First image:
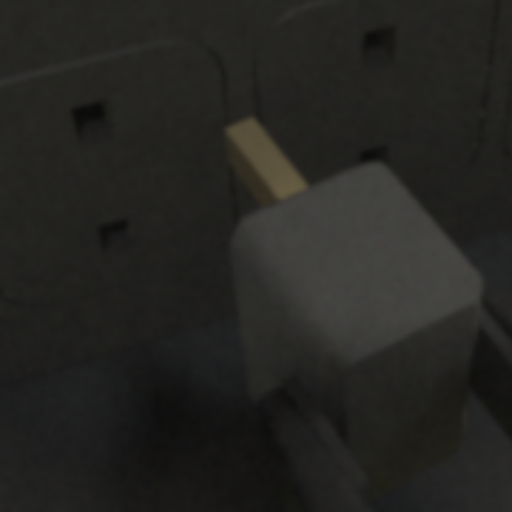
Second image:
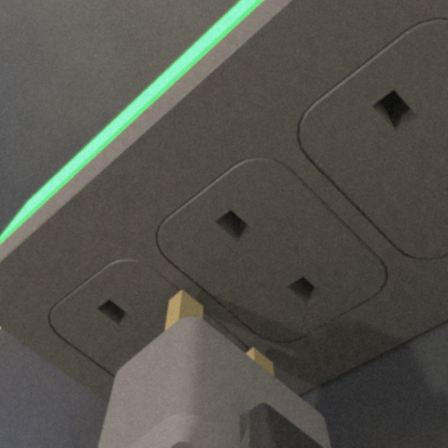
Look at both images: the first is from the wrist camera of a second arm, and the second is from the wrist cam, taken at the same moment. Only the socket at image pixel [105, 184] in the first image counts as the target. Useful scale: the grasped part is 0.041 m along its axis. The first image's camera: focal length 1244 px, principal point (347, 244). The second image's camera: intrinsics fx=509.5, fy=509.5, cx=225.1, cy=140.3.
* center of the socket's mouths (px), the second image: (149, 339)
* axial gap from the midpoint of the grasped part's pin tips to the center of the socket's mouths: 2.5 mm
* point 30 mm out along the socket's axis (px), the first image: (172, 362)
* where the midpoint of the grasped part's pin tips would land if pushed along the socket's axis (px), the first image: (239, 182)
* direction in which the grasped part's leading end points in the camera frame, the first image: [-0.52, -0.66, 0.55]
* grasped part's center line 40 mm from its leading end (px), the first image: (404, 407)
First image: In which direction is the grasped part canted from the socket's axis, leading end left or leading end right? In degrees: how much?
left, 9 degrees
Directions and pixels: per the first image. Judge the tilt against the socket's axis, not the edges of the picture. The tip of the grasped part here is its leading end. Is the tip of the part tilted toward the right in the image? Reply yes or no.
no
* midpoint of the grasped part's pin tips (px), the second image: (222, 330)
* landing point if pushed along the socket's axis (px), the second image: (223, 322)
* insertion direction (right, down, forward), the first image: [-0.37, -0.72, 0.59]
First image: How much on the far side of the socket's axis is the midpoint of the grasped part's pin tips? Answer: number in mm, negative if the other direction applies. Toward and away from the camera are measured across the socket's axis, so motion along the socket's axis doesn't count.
9.7
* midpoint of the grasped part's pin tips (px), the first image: (245, 194)
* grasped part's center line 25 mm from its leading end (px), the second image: (222, 430)
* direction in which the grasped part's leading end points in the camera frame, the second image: [-0.01, -0.35, 0.94]
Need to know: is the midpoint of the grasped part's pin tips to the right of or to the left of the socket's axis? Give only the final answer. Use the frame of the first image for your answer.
right
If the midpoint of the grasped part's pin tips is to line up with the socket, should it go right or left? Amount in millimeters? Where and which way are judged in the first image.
left, 16.5 mm
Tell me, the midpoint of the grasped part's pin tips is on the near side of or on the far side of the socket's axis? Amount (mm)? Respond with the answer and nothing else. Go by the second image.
near side, 10.7 mm
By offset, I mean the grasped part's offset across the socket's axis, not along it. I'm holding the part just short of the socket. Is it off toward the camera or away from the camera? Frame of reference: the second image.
It's off toward the camera.
